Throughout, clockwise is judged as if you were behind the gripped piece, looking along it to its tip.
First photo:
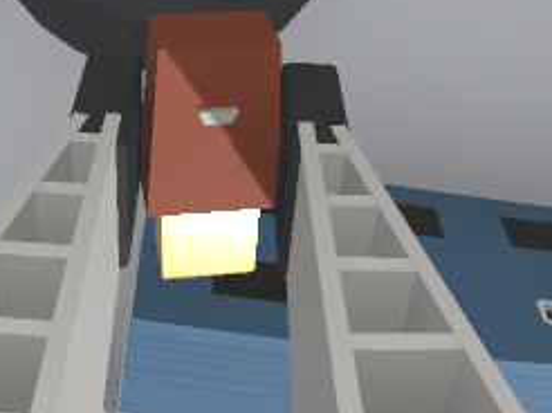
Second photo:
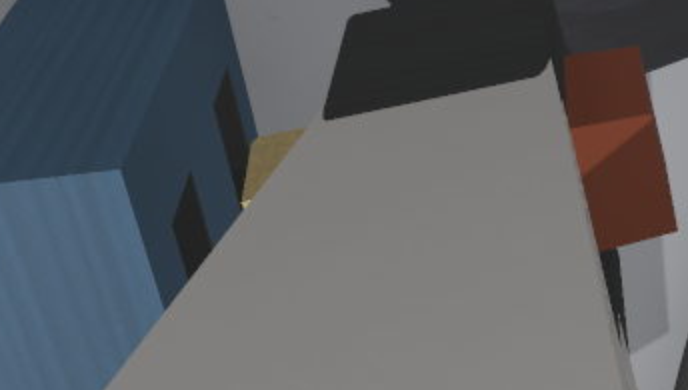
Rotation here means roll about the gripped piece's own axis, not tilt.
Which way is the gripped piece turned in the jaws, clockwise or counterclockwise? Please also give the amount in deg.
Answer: counterclockwise, 11 deg
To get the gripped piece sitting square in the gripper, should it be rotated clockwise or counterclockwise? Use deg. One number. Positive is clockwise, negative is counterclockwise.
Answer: +11
